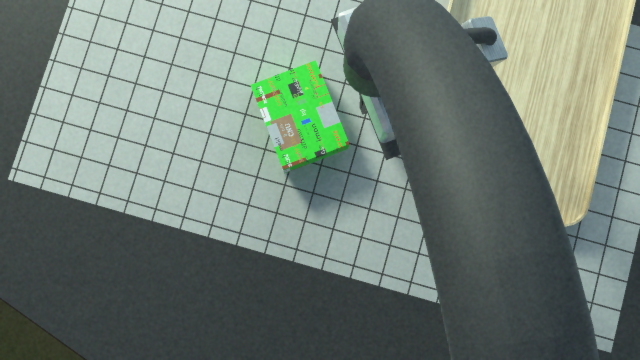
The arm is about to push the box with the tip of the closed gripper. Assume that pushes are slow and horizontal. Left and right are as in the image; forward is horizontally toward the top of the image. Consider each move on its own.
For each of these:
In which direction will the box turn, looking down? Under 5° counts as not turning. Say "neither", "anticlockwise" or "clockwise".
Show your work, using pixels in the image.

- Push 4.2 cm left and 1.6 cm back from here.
Center of mass: (299, 117)
Path: (365, 109) to (322, 125)
Looking along the push, its line passes 1.5 cm left of the center of mass.
Pushing on the left turns it clockwise.
Answer: clockwise

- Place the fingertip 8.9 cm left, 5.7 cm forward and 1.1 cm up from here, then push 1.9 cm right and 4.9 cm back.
Center of mass: (299, 117)
Path: (275, 50) to (294, 98)
Looking along the push, its line passes 0.1 cm left of the center of mass.
That leaves almost no lever to turn it.
Answer: neither

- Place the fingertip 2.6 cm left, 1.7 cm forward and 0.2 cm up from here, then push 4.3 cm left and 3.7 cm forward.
Center of mass: (299, 117)
Path: (339, 92) to (295, 56)
Looking along the push, its line passes 4.5 cm right of the center of mass.
Pushing on the right turns it counterclockwise.
Answer: anticlockwise

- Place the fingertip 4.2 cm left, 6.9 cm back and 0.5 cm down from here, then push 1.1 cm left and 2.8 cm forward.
Center of mass: (299, 117)
Path: (322, 178) to (311, 151)
Looking along the push, its line passes 0.1 cm left of the center of mass.
That leaves almost no lever to turn it.
Answer: neither

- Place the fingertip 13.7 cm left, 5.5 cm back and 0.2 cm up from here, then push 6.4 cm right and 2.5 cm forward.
Center of mass: (299, 117)
Path: (226, 164) to (291, 138)
Looking along the push, its line passes 1.7 cm right of the center of mass.
Pushing on the right turns it counterclockwise.
Answer: anticlockwise

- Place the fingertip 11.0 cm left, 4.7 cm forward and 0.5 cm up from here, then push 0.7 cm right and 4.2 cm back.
Center of mass: (299, 117)
Path: (254, 62) to (261, 103)
Looking along the push, its line passes 3.5 cm right of the center of mass.
Pushing on the right turns it counterclockwise.
Answer: anticlockwise

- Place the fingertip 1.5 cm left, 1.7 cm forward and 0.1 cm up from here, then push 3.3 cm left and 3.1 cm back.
Center of mass: (299, 117)
Path: (350, 92) to (317, 122)
Looking along the push, its line passes 1.6 cm left of the center of mass.
Pushing on the left turns it clockwise.
Answer: clockwise

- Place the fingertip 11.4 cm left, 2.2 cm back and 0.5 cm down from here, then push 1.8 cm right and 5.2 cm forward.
Center of mass: (299, 117)
Path: (250, 132) to (268, 81)
Looking along the push, its line passes 4.2 cm left of the center of mass.
Pushing on the left turns it clockwise.
Answer: clockwise
